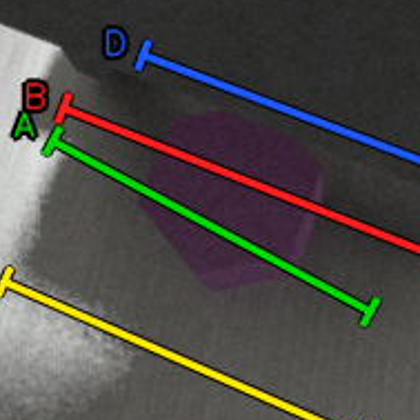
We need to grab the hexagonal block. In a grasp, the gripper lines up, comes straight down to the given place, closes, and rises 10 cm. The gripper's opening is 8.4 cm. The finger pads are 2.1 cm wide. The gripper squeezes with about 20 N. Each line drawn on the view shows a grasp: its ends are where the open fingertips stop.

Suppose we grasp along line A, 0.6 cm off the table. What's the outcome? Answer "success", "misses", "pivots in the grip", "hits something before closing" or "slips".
success
